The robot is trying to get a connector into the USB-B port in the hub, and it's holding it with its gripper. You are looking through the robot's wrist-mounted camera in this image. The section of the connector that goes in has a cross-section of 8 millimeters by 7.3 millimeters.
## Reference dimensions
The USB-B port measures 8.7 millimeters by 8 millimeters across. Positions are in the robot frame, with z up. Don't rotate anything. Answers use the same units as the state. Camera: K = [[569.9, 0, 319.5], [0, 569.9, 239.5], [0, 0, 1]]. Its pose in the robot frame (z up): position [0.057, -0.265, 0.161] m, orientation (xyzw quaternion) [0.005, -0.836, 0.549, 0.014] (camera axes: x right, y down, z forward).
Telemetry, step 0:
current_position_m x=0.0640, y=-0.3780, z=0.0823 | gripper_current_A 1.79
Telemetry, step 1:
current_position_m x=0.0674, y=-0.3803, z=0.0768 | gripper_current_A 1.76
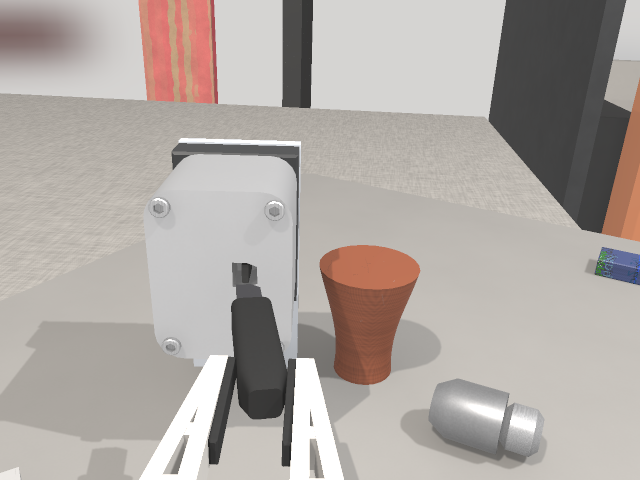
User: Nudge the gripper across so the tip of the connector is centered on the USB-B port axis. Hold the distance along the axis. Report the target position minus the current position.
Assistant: x=0.0022, y=0.0000, z=0.0015
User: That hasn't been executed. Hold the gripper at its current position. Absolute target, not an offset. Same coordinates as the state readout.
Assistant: x=0.0674, y=-0.3803, z=0.0768
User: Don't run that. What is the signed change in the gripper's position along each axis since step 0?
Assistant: x=0.0034, y=-0.0023, z=-0.0055
